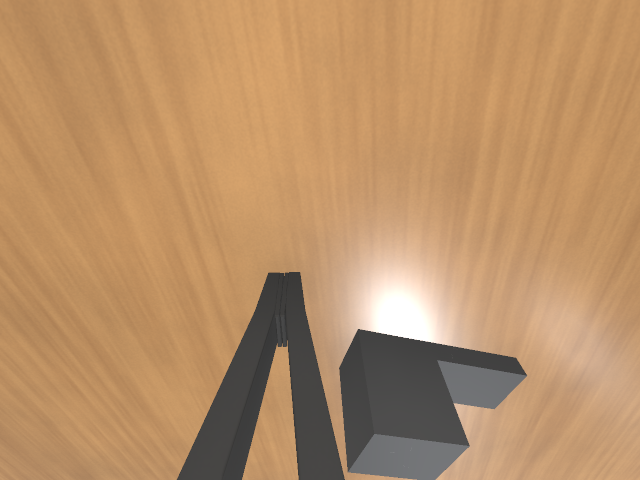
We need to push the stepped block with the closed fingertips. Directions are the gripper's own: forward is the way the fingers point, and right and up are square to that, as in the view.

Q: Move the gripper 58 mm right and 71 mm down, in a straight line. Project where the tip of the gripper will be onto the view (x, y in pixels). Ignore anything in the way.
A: [415, 400]

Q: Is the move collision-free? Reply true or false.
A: false
